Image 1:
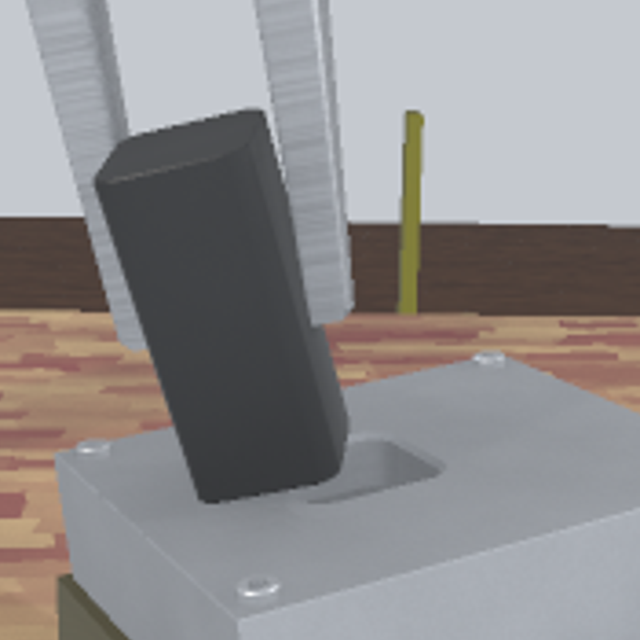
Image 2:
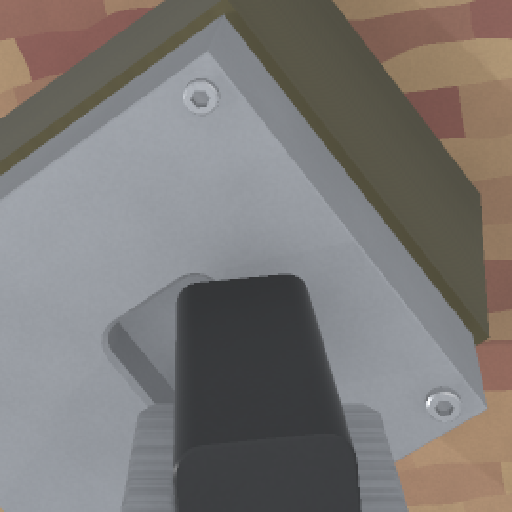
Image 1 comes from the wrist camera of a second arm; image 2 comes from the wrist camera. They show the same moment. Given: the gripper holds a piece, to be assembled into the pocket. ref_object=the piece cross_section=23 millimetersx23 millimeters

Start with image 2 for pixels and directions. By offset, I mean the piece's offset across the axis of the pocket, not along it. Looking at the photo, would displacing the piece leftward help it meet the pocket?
Yes
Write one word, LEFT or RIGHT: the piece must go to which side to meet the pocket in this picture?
LEFT
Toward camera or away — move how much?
7.1 mm away from the camera.
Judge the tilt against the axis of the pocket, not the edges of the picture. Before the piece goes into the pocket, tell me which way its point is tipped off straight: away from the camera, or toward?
Away
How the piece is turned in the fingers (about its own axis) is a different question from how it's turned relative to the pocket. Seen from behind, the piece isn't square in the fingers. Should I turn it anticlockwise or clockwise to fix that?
clockwise
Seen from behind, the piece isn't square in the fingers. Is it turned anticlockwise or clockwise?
anticlockwise
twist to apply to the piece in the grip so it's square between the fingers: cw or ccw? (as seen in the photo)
cw
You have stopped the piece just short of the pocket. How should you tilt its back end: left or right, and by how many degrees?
Left, 7°
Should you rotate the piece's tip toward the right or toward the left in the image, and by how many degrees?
Toward the right, 7°
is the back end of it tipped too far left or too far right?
right
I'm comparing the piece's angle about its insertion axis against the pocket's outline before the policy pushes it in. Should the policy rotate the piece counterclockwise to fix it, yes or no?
Yes.
